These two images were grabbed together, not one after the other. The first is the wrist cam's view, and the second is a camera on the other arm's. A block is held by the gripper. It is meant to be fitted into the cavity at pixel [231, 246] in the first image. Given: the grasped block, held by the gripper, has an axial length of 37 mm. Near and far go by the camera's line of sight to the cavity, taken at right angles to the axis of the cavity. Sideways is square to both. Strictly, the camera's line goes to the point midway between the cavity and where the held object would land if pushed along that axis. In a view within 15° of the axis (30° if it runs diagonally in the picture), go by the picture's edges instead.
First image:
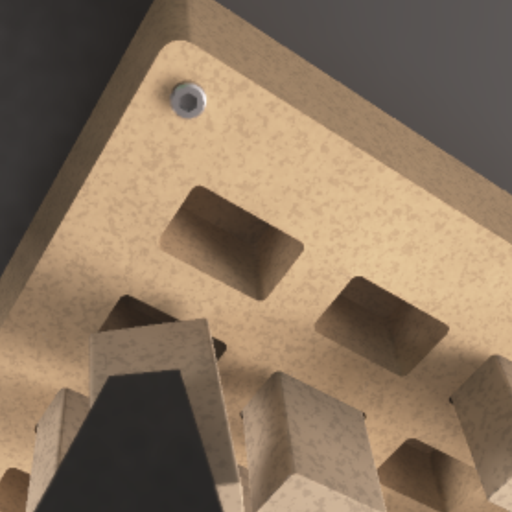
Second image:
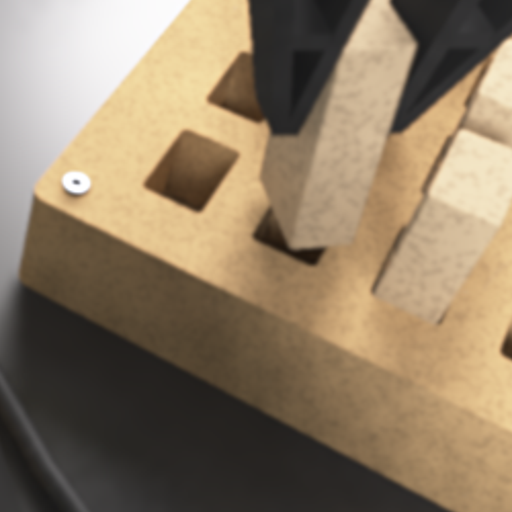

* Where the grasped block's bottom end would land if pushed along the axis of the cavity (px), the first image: [152, 341]
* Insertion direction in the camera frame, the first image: [-0.02, -0.69, 0.73]
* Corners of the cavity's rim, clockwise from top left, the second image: [184, 127], [242, 152], [200, 215], [140, 186]
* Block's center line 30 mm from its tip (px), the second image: [346, 52]
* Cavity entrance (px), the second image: [192, 169]

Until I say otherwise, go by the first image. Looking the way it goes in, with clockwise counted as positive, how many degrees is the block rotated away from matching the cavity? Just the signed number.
-38

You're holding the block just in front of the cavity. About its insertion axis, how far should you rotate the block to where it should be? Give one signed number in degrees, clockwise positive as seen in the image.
+38°
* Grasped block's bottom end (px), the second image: [304, 209]
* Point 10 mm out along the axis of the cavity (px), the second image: [206, 125]

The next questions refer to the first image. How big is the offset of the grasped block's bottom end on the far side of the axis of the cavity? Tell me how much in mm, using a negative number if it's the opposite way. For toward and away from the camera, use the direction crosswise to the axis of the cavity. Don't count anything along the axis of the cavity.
14.5

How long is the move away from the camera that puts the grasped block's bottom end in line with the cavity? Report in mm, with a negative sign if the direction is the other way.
-14.5

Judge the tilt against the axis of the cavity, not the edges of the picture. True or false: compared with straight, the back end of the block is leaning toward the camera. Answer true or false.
true

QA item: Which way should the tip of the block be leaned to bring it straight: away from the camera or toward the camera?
The tip should be leaned 5° toward the camera.

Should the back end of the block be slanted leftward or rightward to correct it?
It should be slanted leftward.

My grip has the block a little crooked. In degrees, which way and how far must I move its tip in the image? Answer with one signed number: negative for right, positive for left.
-3°
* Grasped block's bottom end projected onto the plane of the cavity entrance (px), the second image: [297, 223]
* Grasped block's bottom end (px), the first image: [152, 355]

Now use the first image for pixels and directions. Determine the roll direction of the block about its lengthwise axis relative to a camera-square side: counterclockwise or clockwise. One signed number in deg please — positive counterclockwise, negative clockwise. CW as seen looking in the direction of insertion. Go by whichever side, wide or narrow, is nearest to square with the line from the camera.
3
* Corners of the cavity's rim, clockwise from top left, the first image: [196, 182], [307, 245], [262, 303], [153, 246]
